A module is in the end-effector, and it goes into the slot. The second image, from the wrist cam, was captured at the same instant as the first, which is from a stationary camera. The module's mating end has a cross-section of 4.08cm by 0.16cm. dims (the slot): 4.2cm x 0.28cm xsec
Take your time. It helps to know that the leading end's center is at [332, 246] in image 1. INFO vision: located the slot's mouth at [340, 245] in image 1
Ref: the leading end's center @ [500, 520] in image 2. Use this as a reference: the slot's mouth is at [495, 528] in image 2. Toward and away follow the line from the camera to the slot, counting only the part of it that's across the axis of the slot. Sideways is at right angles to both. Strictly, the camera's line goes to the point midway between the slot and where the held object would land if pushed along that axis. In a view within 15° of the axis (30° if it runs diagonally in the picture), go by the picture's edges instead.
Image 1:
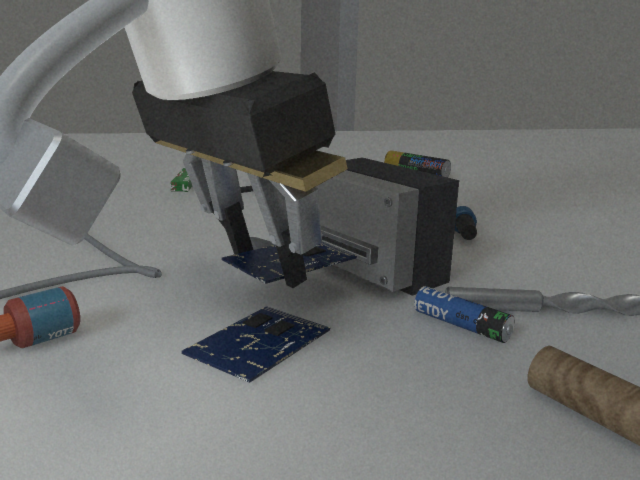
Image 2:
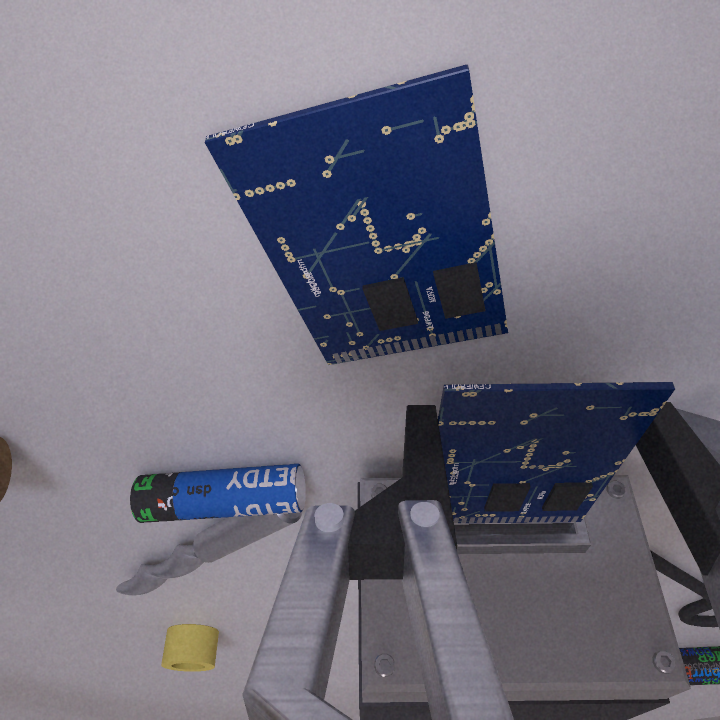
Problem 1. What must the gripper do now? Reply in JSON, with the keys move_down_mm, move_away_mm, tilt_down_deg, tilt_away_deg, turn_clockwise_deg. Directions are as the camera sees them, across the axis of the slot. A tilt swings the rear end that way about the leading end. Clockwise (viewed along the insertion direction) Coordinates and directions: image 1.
{"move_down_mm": 0.3, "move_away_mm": 0.1, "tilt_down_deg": 0, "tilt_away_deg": 0, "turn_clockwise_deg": 0}
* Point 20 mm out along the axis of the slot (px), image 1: [313, 252]
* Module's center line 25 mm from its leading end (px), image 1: [297, 255]
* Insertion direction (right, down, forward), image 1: [0.77, -0.19, 0.61]
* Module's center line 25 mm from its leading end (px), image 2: [519, 476]
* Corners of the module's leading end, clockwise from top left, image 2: [420, 518], [578, 516], [579, 522], [421, 524]
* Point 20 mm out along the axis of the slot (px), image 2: [509, 496]
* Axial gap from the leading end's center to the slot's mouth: 6.2 mm
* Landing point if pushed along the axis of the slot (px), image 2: [496, 529]
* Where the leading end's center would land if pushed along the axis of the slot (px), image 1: [340, 244]
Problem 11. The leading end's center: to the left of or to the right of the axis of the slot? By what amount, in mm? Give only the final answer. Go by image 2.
Right, 0.2 mm
